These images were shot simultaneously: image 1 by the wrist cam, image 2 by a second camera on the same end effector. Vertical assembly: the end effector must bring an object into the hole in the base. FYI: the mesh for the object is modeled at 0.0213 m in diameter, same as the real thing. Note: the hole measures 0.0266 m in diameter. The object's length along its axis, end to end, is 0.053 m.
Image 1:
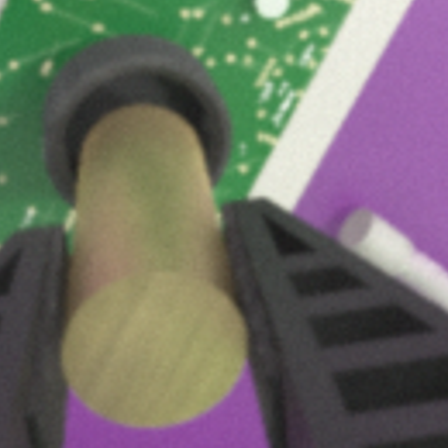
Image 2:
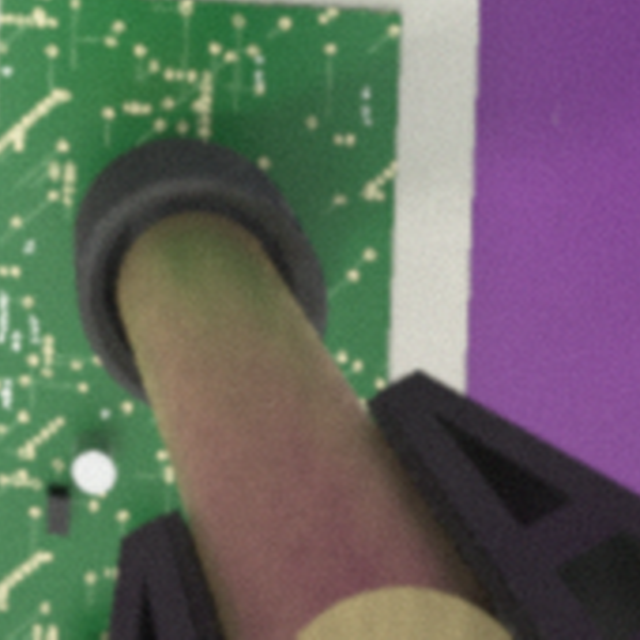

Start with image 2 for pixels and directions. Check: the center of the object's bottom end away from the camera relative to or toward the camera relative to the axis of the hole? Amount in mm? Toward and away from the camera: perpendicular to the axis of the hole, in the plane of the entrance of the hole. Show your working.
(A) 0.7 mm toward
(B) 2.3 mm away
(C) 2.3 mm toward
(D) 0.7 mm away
Image 2: tip at [196, 290], hole at [201, 300]
Image 1: tip at [141, 161], hole at [140, 146]
Let g be the gap along the axis, d the offset away from image 2's camera, and s the offset to the right in image 2
s ≈ -0.3 mm
In image 2 it looks -1.3 mm out along the axis: 0.54 g + 0.84 d = -1.3
In image 1 it looks 2.6 mm out along the axis: 0.45 g - 0.84 d - 0.31 s = 2.6
Solving: g = 1.2 mm, d = -2.3 mm
Final answer: C
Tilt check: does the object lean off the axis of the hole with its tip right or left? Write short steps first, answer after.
Tip at [196, 290]
30 mm back along its center line: [283, 473]
If it were straight, that would be at [251, 471]
The difference has a component of 29.3 px right
At about 9.89 px/mm, that's 29.3 / 9.89 = 3.0 mm
Its back end leans asin(3.0 / 30) = 6° that way, so its tip points left
Final answer: Left
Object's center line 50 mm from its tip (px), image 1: [154, 336]
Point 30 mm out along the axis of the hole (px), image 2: [258, 482]
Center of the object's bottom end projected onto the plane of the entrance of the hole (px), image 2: [194, 284]
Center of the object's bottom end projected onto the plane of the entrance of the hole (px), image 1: [140, 158]
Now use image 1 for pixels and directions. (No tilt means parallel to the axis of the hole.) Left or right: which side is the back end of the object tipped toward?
Left
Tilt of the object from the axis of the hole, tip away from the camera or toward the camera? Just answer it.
Away
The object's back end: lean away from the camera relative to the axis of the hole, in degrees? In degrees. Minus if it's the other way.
-4
